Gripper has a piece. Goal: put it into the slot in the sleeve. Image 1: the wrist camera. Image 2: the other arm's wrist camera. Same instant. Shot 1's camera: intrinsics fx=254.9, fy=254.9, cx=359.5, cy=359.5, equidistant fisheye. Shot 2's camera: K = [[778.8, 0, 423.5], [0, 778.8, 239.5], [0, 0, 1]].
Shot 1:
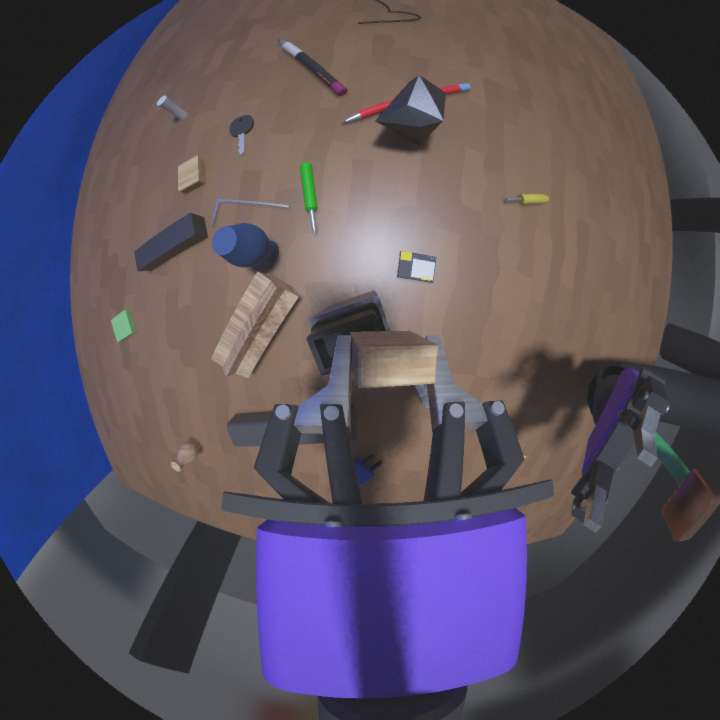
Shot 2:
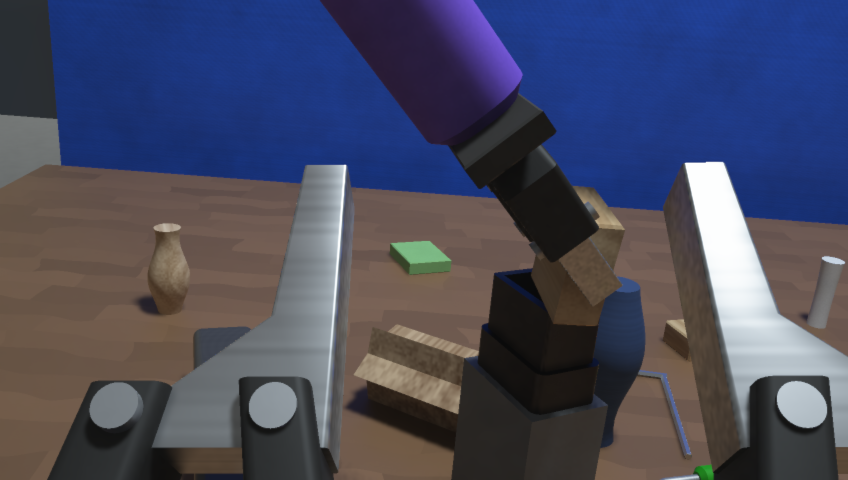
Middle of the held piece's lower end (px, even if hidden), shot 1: [380, 345]
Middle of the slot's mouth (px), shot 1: [347, 345]
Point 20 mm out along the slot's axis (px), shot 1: [343, 359]
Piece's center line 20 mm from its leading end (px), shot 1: [391, 357]
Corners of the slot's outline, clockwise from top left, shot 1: [313, 340], [371, 320], [381, 350], [324, 369]
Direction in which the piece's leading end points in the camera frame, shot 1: [-0.12, -0.26, 0.96]
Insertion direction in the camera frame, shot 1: [0.02, -0.31, 0.95]
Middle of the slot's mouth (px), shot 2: [546, 288]
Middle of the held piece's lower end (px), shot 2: [562, 301]
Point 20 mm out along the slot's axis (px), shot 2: [554, 227]
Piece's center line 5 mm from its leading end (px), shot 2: [565, 287]
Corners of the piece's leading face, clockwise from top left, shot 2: [533, 279], [568, 281], [592, 326], [554, 324]
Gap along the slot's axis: 2.1 mm
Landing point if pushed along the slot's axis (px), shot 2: [561, 308]
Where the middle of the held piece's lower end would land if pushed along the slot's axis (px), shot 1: [379, 344]
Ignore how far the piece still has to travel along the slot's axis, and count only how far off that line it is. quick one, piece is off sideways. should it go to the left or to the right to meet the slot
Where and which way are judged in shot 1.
to the left
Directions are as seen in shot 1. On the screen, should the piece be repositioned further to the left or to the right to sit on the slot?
It should be repositioned further to the left.
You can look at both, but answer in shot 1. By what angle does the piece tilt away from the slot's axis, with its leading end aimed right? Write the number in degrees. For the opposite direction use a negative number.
-8
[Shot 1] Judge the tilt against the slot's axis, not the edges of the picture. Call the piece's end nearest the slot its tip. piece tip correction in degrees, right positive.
8
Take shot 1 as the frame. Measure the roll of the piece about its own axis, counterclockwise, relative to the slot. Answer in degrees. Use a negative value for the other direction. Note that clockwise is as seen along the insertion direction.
-19
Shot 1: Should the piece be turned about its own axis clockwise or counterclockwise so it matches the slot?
Counterclockwise
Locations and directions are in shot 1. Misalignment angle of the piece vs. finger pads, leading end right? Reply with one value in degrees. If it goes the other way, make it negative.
-8
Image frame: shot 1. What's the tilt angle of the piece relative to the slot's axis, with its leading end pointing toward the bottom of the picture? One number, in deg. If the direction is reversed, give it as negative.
3
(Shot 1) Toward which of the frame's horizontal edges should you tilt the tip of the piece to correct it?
Toward the top edge
